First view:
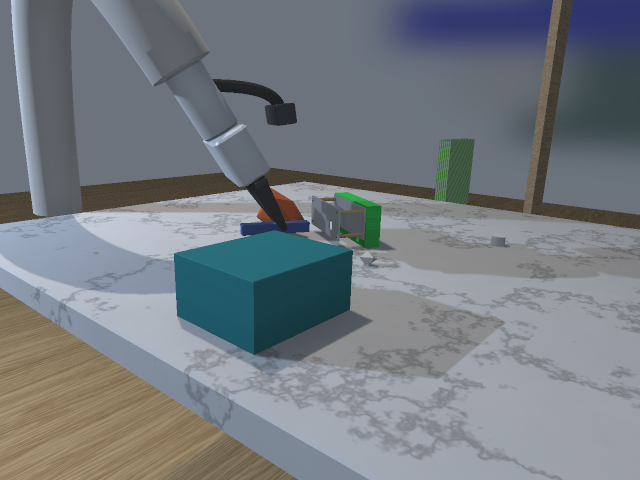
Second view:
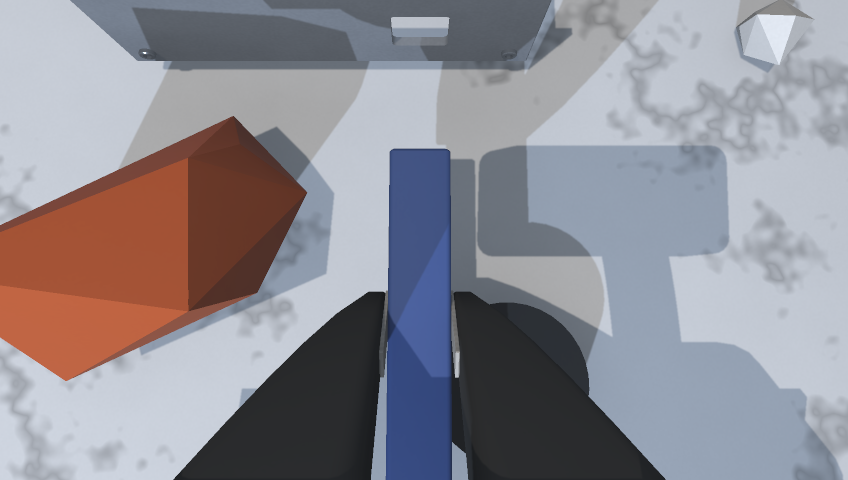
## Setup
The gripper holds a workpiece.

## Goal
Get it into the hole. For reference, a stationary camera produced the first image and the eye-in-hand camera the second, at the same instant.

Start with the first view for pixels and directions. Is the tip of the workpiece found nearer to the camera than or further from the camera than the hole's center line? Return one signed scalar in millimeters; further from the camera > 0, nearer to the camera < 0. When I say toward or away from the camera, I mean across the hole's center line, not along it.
0.0
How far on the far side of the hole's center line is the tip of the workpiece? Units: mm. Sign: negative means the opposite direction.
0.0
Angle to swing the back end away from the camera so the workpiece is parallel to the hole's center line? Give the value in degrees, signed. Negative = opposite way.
0
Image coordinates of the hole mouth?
(330, 224)
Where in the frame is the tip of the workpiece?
(308, 225)
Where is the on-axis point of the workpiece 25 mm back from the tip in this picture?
(289, 226)
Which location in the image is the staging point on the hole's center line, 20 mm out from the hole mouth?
(315, 225)
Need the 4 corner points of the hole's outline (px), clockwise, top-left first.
(328, 218), (332, 220), (331, 230), (328, 228)
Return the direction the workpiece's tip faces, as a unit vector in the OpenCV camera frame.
[0.94, -0.06, 0.34]
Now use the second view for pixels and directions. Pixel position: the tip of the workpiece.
(420, 156)
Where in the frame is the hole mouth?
(420, 31)
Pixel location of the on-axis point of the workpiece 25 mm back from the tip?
(419, 265)
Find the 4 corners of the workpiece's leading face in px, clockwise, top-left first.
(392, 148), (447, 148), (445, 163), (394, 163)
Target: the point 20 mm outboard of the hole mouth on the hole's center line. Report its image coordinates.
(420, 112)
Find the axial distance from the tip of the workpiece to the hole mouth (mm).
30.4
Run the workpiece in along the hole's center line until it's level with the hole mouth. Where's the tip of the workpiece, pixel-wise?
(420, 32)
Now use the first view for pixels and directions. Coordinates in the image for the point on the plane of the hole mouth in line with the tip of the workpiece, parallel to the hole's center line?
(330, 224)
